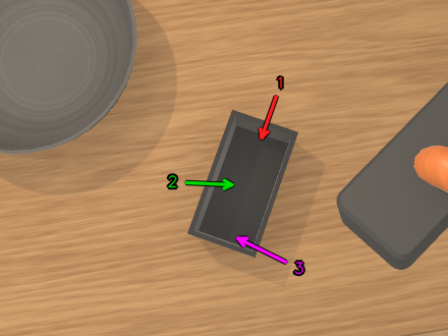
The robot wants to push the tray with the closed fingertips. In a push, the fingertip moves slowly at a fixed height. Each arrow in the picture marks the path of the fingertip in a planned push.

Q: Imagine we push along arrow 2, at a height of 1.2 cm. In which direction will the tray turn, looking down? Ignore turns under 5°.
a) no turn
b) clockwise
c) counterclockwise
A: a
